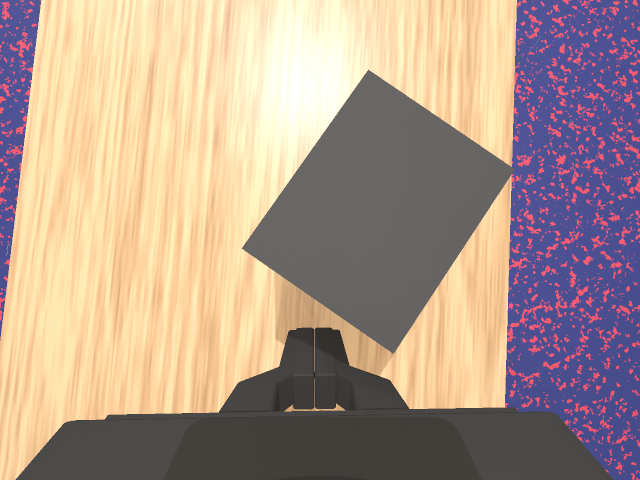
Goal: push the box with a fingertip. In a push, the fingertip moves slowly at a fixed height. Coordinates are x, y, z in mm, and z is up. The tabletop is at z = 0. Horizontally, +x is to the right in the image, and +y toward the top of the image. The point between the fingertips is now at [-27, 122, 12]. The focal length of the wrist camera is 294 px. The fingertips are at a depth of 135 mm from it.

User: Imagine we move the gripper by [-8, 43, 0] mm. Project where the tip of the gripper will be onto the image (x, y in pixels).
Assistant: [296, 250]

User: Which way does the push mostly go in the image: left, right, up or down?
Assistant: up

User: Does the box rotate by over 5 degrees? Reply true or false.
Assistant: true

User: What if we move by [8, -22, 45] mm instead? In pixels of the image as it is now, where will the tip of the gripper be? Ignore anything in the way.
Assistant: [339, 462]
